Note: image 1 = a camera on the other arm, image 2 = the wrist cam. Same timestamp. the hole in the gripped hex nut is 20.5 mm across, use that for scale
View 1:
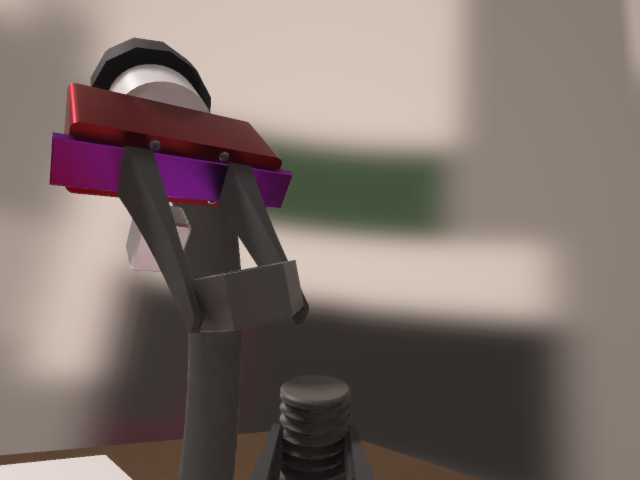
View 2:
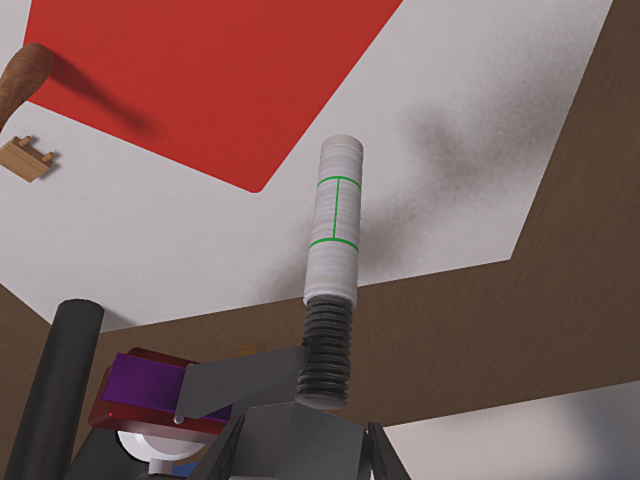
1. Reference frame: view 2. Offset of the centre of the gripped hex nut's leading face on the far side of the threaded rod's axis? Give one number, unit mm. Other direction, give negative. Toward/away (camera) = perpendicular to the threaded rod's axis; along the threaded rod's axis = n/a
-34.0
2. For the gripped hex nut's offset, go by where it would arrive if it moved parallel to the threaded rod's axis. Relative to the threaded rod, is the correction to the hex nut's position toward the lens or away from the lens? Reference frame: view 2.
Away from the lens
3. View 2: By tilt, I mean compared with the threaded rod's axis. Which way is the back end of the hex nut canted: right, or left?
It's canted left.
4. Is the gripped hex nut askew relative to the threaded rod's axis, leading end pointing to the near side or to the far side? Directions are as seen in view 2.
far side
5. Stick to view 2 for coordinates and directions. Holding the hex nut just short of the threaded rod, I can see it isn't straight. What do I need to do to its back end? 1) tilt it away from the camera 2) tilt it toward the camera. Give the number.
1
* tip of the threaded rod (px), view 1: x=315, y=386
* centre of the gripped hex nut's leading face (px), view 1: x=253, y=318
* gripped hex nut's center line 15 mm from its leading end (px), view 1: x=245, y=275
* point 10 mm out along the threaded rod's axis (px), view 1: x=316, y=351
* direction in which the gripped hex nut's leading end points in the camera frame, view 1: [0.19, 0.98, -0.02]
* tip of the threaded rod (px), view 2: x=321, y=404
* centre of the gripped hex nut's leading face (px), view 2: x=312, y=428
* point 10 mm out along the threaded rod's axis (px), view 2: x=318, y=434
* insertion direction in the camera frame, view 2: [0.09, -0.84, 0.53]
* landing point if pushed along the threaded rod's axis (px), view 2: x=316, y=381
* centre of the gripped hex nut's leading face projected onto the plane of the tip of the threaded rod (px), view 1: x=253, y=355
